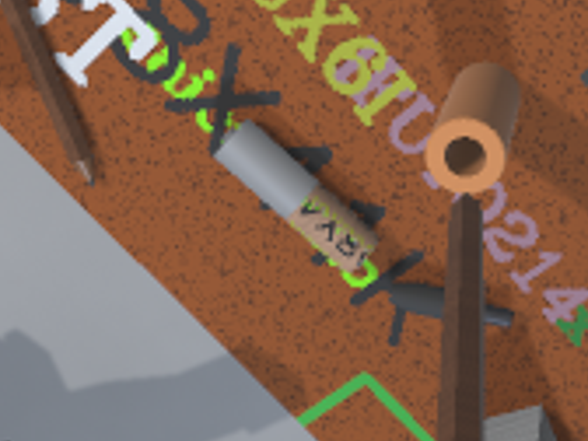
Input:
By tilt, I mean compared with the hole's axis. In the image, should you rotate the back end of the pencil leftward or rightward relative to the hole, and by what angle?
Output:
Leftward, 6°
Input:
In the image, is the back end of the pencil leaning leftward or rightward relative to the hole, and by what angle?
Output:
Rightward, 6°
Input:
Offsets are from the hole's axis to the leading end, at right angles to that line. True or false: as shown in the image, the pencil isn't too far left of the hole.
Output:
True
